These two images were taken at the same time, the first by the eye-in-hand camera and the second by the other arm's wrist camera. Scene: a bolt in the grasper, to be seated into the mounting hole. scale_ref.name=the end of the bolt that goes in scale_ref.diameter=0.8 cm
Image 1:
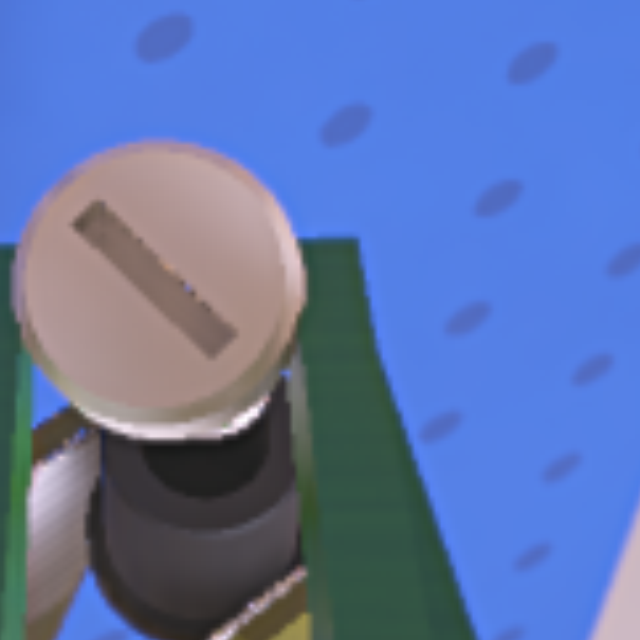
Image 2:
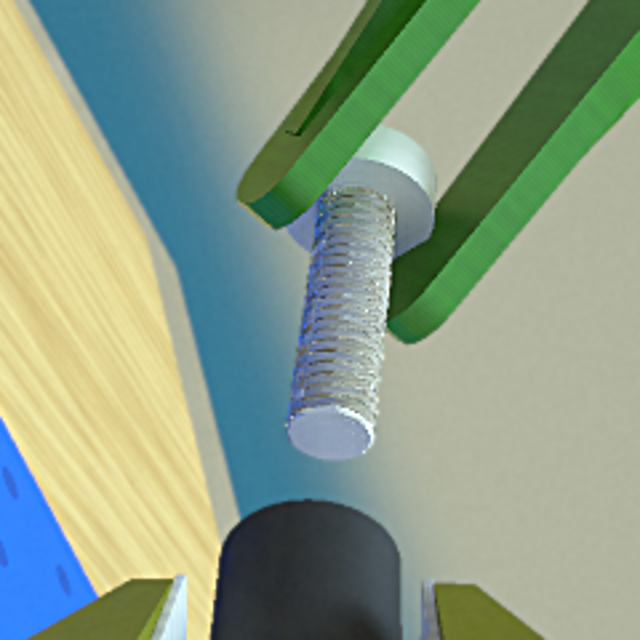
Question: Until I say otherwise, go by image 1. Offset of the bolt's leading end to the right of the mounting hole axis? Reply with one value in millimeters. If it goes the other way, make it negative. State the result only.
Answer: +0.3
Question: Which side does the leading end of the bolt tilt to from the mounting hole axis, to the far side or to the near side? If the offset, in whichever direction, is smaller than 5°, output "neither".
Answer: Far side
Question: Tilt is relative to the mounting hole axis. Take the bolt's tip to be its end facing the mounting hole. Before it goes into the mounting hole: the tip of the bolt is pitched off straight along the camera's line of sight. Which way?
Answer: Away from the lens
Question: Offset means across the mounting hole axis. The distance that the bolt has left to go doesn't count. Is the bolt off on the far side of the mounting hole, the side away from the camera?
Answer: No
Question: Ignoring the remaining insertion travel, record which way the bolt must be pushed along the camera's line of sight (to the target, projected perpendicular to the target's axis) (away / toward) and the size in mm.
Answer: Away, 1.3 mm
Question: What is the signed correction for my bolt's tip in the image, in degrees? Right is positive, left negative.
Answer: -6°
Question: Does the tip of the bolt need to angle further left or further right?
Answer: Further left
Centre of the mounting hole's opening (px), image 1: x=204, y=435
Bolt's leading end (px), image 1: x=212, y=375
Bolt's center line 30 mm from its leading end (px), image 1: x=159, y=288
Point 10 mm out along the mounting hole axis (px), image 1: x=207, y=383
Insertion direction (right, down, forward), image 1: [0.03, 0.45, 0.89]
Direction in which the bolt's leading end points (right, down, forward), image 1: [0.14, 0.25, 0.96]
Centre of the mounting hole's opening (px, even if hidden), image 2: x=310, y=562
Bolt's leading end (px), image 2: x=329, y=436
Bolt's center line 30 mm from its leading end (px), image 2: x=359, y=194
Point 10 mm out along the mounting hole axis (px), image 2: x=315, y=479
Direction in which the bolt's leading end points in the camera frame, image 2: [-0.08, 0.80, -0.60]
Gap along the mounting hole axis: 14.8 mm
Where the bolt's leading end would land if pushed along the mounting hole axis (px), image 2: x=324, y=555
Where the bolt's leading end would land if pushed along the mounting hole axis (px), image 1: x=208, y=453
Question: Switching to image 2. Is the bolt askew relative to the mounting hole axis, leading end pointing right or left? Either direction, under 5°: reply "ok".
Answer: ok
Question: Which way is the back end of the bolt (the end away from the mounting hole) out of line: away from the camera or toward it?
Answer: Toward it
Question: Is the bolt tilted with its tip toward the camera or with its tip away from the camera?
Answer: It's tilted 13° with its tip away from the camera.
